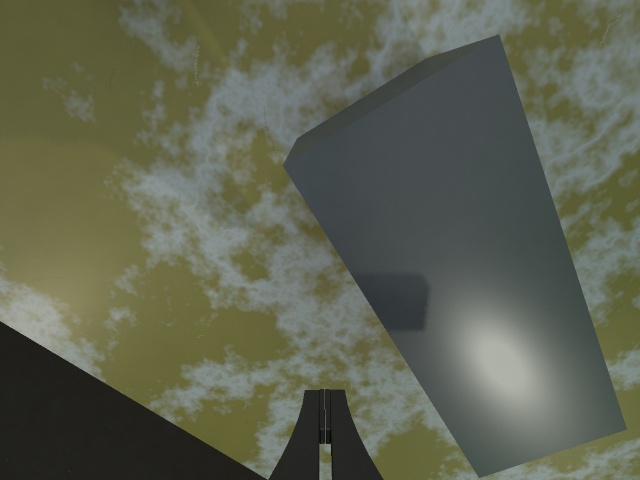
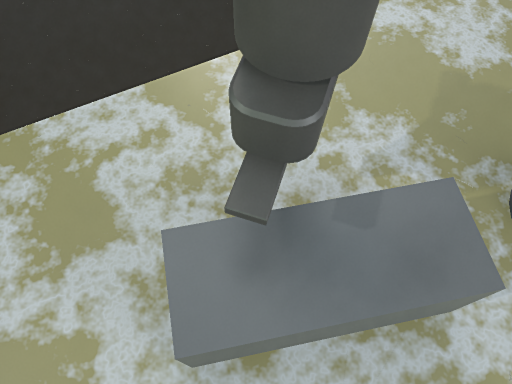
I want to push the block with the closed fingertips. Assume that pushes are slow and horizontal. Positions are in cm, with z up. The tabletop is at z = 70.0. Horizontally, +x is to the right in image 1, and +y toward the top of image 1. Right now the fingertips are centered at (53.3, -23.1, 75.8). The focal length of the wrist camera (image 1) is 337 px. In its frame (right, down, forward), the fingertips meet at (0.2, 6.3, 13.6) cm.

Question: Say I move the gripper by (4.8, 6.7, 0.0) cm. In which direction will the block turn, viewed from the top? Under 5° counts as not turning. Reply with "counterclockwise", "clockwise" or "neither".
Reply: clockwise
